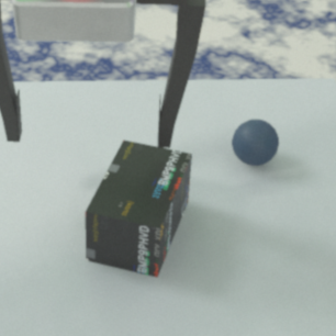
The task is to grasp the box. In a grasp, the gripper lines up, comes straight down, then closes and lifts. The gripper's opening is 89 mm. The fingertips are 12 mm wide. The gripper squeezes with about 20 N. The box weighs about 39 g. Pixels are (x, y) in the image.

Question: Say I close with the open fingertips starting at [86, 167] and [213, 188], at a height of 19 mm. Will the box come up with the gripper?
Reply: Yes.
